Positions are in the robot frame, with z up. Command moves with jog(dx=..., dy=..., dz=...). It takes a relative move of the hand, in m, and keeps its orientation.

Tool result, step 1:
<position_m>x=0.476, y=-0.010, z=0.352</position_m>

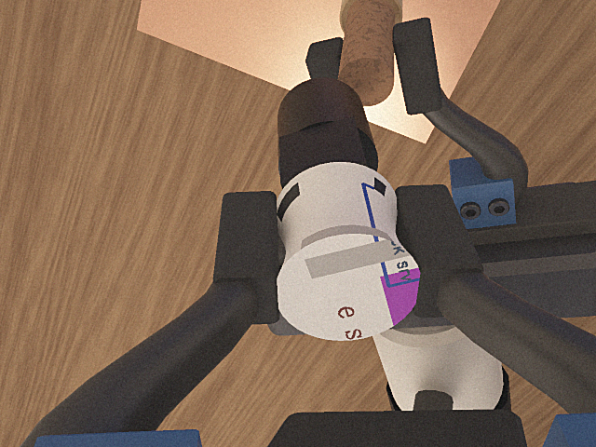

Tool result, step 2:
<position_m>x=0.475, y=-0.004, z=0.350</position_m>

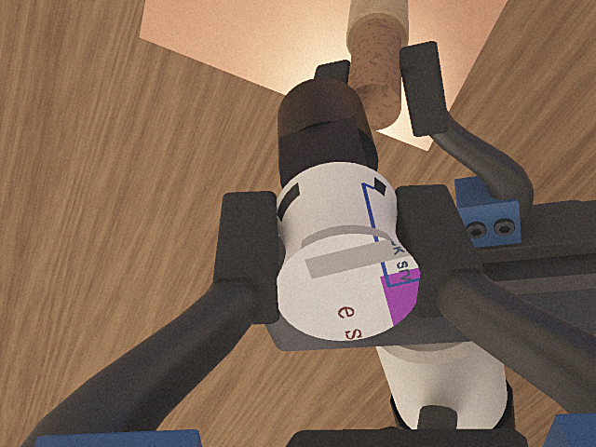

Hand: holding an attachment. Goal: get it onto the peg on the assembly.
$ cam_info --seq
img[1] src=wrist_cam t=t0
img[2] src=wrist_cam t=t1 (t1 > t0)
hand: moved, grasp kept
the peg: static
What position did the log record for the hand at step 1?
x=0.476, y=-0.010, z=0.352
